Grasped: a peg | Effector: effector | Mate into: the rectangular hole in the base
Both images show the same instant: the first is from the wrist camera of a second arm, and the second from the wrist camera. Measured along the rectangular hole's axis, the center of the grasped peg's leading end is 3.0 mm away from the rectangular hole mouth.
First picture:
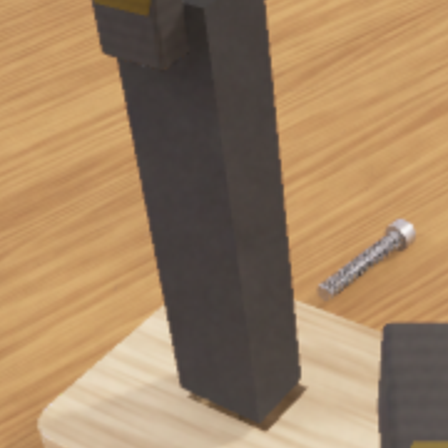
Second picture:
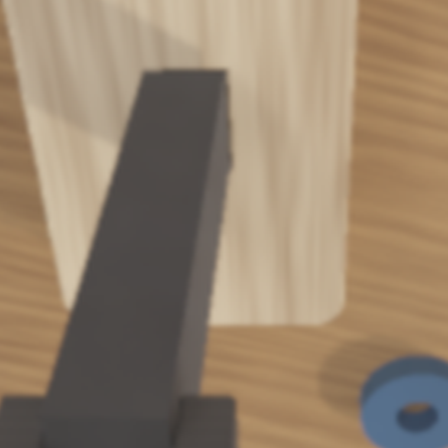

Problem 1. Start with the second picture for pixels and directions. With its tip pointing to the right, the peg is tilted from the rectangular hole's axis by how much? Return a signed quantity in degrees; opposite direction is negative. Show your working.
Tip at (188, 122)
50 mm back along its center line: (161, 248)
If it were straight, that would be at (167, 244)
The difference has a component of 4.8 px to the left
At about 5.28 px/mm, that's 4.8 / 5.28 = 0.9 mm
Its back end leans asin(0.9 / 50) = 1° that way, so its tip points to the right
Answer: 1

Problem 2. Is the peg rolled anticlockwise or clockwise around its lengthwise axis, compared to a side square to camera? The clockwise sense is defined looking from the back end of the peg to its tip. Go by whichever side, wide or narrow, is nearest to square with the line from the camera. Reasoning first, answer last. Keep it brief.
Across its tip, its midline runs from (148, 122) to (227, 122)
Square to the camera, that would run from (148, 112) to (226, 132)
So it's rolled about 15° anticlockwise
Answer: Anticlockwise

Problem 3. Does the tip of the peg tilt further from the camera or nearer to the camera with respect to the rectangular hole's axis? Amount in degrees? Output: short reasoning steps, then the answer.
If it were straight, the peg would be seen about 27° from end-on
It's seen about 28° from end-on
Its back end leans 28 - 27 = 1° further from the camera, so its tip points nearer to the camera
Answer: 1 degree nearer

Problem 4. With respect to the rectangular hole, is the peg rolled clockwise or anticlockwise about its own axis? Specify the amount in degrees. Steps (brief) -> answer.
Across its tip, its midline runs from (148, 122) to (227, 122)
Matched to the rectangular hole, that would run from (148, 122) to (227, 122)
So it's rolled about 0°
Answer: 0 degrees

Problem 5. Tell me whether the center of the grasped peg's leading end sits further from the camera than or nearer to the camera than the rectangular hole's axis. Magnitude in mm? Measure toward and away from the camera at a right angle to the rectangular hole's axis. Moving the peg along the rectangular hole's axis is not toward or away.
1.1 mm nearer
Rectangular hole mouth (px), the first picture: (247, 392)
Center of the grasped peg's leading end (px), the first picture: (240, 383)
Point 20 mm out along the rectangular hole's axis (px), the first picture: (238, 332)
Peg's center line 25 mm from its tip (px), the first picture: (230, 308)
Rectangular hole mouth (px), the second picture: (191, 121)
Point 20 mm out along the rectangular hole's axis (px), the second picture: (184, 164)
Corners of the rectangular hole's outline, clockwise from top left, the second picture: (146, 69), (228, 68), (233, 170), (157, 170)
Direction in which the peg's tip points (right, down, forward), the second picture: [0.03, -0.71, 0.71]
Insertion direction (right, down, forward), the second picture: [0.01, -0.69, 0.72]
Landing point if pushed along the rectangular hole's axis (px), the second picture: (189, 116)
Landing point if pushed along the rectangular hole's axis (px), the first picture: (242, 391)
